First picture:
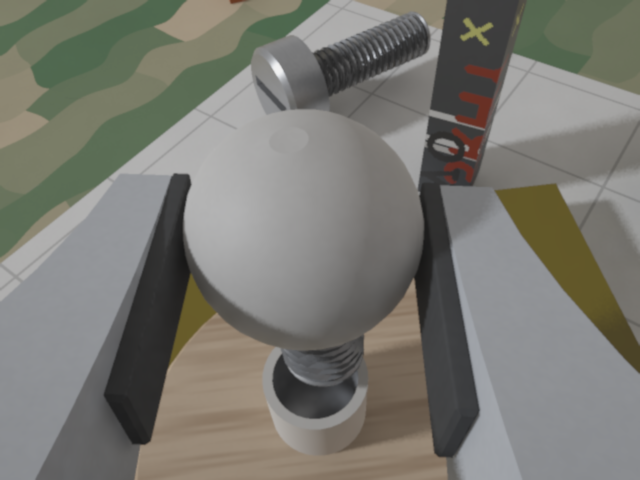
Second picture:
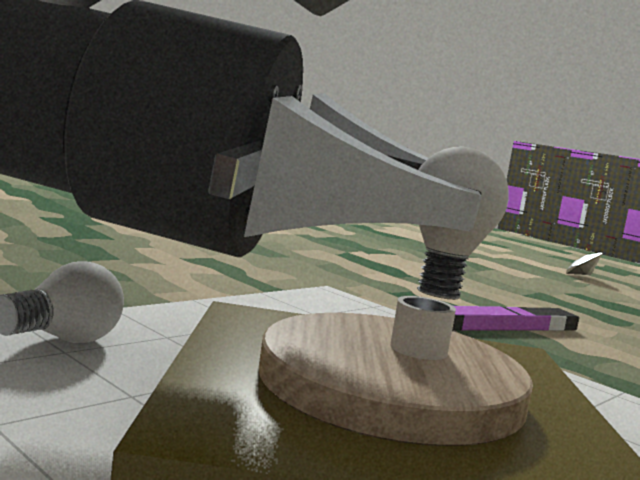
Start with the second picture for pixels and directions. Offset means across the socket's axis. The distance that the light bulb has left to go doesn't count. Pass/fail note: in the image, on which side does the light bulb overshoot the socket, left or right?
Right
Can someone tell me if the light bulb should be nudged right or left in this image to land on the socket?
It should be nudged left.
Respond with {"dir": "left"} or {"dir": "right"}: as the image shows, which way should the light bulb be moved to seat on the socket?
{"dir": "left"}
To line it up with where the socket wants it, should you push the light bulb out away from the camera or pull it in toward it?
Push out
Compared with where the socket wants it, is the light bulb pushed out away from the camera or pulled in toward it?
Pulled in
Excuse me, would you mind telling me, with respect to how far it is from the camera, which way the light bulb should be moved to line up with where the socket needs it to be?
Farther from the camera
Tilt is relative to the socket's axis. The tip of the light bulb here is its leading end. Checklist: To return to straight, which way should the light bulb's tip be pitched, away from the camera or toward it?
The tip should be pitched 3° away from the camera.
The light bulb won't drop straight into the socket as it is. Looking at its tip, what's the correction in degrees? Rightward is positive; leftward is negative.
+2°
